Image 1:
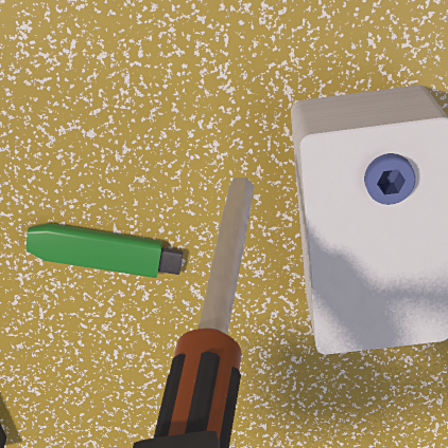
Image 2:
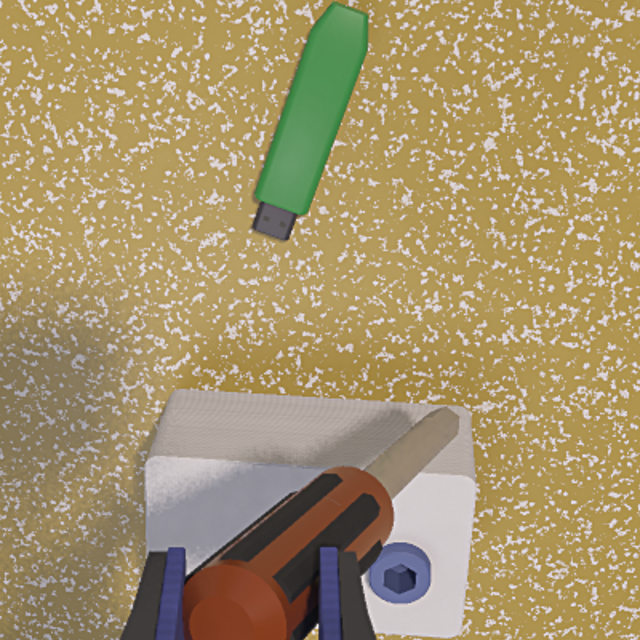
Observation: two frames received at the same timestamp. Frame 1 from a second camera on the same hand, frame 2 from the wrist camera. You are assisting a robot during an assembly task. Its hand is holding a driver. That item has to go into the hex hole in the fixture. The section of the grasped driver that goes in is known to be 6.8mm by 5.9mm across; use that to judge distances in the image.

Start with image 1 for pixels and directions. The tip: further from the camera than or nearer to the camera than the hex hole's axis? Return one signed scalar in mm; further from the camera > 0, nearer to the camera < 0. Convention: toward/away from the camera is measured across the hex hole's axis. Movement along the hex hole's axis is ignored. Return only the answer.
-13.4
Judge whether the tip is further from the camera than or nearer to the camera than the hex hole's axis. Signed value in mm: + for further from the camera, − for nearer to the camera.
-13.4
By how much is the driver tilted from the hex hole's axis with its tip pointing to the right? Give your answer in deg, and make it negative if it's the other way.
14
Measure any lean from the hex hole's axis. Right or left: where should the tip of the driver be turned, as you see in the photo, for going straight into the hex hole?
left
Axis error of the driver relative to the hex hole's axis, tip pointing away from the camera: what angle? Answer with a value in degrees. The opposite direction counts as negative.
-15
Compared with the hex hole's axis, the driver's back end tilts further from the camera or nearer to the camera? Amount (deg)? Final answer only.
further, 15 deg
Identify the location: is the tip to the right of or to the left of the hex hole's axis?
left
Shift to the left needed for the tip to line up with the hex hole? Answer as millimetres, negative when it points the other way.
-37.4
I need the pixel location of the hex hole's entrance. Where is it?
(391, 182)
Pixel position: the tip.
(241, 185)
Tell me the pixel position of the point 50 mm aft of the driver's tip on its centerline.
(214, 324)
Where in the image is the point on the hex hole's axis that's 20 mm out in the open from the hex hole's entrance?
(404, 210)
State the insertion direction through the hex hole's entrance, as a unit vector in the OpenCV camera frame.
[0.00, -0.54, 0.84]
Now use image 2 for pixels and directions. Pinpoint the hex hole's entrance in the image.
(399, 579)
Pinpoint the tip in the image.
(444, 422)
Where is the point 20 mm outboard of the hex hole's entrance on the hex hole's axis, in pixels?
(399, 635)
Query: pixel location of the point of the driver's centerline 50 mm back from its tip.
(364, 497)
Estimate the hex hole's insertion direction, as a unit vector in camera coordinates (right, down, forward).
[0.08, -0.46, 0.89]
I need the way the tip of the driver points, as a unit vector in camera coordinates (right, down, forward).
[0.36, -0.24, 0.90]
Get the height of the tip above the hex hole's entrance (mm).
4.6 mm
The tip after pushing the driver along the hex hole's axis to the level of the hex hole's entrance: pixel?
(444, 411)
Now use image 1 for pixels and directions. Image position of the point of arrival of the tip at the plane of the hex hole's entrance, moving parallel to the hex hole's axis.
(241, 179)
